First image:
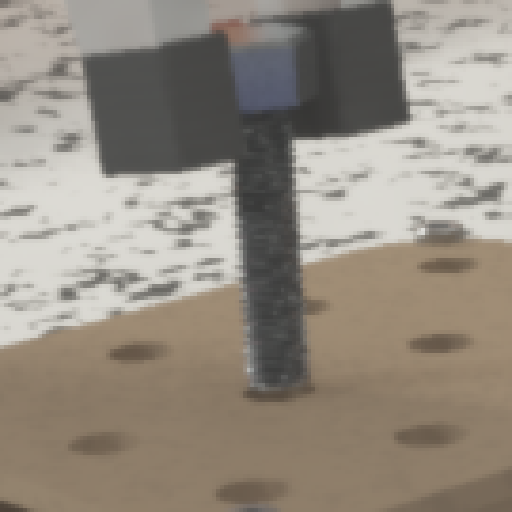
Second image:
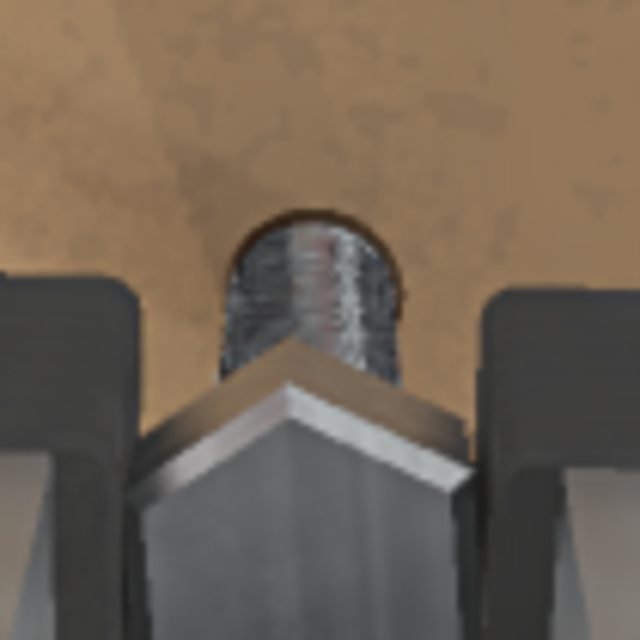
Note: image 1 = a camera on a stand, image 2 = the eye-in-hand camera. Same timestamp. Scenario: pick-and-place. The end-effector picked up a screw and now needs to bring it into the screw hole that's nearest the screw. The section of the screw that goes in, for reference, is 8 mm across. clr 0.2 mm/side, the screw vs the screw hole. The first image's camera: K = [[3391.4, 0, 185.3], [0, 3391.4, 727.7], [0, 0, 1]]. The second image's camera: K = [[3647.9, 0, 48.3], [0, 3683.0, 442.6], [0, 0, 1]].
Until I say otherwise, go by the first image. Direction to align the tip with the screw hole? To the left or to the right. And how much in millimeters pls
0.0 mm
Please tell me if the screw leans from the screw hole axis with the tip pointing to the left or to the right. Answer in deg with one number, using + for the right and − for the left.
0
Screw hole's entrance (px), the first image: x=278, y=391
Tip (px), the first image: x=278, y=382
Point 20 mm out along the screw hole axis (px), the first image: x=266, y=226
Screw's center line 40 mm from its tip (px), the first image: x=253, y=44
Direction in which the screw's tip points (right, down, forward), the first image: [0.08, 0.92, 0.37]
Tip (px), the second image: x=310, y=304
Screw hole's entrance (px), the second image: x=312, y=297
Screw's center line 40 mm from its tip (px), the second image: x=302, y=576
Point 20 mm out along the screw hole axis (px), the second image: x=309, y=413
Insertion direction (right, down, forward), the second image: [0.08, -0.28, 0.96]
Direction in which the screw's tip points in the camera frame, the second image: [0.08, -0.28, 0.96]
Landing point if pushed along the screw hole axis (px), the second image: x=310, y=298
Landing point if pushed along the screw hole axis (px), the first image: x=279, y=391
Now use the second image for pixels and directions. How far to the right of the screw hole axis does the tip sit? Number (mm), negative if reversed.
-0.1
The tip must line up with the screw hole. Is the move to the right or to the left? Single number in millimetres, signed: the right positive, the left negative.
0.1
